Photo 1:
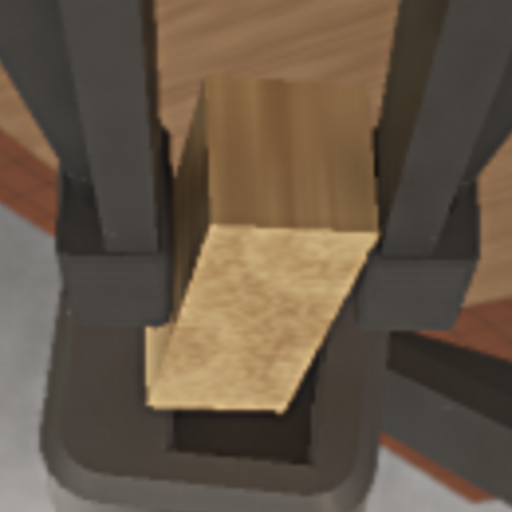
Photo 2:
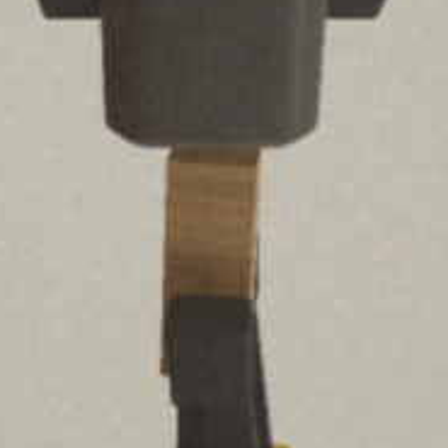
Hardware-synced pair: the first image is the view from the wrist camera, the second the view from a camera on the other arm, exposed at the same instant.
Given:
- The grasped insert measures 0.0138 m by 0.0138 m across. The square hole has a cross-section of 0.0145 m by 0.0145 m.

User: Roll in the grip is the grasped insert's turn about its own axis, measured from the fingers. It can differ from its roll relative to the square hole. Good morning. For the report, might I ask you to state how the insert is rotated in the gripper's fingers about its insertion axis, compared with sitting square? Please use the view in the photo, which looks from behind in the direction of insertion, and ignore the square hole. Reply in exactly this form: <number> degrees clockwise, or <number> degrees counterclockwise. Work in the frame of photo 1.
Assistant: 2.7 degrees counterclockwise

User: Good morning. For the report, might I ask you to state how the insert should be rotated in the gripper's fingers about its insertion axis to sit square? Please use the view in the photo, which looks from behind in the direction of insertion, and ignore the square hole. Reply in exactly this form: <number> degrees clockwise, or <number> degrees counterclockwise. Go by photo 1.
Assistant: 2.7 degrees clockwise

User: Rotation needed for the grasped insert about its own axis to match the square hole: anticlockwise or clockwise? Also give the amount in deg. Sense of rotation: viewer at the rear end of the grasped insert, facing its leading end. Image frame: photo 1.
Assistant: clockwise, 8.1°

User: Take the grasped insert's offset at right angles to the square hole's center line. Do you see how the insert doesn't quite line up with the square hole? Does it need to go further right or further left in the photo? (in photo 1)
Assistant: It needs to go further right.

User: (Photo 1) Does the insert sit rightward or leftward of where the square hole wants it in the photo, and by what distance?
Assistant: Leftward, 3.6 mm

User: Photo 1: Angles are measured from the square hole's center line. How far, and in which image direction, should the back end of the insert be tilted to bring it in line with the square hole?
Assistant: 9.0° to the left

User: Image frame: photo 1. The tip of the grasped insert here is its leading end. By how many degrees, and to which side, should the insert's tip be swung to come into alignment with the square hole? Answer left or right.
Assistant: 9.0 degrees, right

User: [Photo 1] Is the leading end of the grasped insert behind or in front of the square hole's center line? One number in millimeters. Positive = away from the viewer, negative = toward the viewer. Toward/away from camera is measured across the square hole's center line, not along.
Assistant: +0.6
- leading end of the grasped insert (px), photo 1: (213, 345)
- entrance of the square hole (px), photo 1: (246, 387)
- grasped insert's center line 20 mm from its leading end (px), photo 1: (250, 254)
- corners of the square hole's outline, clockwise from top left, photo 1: (185, 317), (321, 331), (309, 458), (170, 443)
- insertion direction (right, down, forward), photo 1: [-0.02, 0.32, 0.95]
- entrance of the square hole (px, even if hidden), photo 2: (220, 107)
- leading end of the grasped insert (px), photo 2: (216, 147)
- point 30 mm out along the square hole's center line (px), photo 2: (217, 269)
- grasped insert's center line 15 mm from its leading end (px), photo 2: (212, 234)
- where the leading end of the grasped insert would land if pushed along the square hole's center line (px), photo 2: (217, 95)
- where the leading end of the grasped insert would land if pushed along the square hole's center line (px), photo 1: (212, 380)

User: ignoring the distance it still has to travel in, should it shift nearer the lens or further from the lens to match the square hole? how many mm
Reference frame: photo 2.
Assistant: nearer the lens, 3.6 mm
